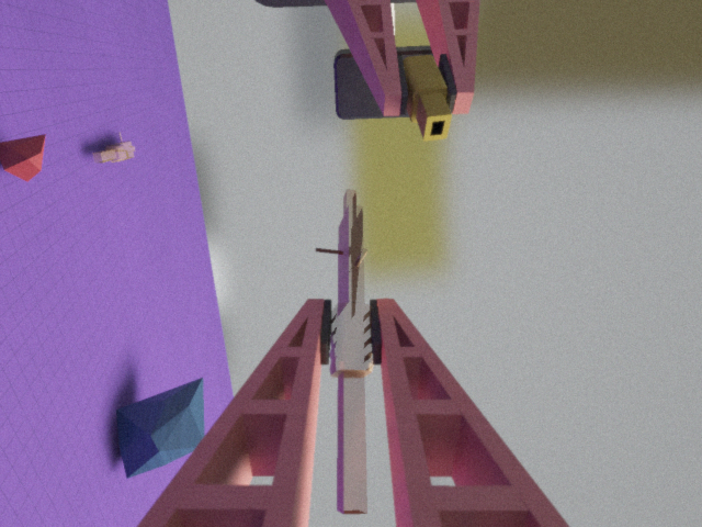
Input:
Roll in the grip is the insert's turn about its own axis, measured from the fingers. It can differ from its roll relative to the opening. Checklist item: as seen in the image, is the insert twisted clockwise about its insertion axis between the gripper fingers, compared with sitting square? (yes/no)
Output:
Yes

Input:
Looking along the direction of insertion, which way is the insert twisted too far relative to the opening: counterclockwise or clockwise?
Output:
clockwise

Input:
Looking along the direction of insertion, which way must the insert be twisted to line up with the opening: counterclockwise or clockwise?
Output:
counterclockwise

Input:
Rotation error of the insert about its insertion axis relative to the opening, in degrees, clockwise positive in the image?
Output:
+15

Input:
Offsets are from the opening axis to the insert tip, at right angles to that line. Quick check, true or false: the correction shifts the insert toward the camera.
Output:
True

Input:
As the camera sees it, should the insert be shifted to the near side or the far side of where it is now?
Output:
the near side

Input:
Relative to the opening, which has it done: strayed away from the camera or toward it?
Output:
away

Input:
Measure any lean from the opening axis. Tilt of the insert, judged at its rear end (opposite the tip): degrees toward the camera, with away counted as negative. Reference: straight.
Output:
-5°

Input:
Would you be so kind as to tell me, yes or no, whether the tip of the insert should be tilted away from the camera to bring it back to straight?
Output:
Yes

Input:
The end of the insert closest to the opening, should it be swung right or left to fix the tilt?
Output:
It should be swung left.

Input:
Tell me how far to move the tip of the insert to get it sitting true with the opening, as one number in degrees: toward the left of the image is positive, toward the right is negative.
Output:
9°

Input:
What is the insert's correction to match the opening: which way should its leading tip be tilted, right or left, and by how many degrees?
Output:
Left, 9 degrees

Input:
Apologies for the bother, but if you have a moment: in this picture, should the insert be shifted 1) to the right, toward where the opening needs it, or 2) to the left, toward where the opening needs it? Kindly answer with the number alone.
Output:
1

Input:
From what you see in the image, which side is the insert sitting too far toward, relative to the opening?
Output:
The left

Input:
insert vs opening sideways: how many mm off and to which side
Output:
25.9 mm, left
